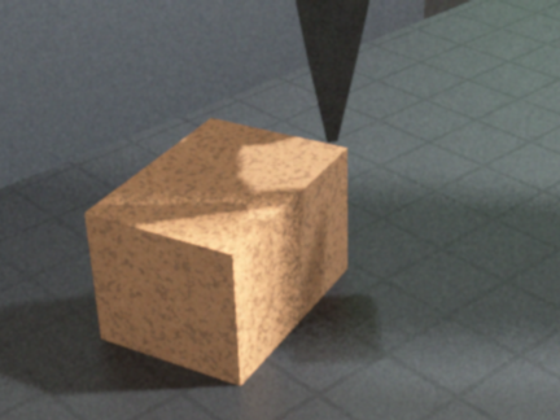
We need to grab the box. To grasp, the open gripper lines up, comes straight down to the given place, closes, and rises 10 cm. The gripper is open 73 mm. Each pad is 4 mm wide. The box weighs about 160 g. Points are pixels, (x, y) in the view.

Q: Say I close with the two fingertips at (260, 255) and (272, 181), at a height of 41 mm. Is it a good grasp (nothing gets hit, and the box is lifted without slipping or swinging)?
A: No
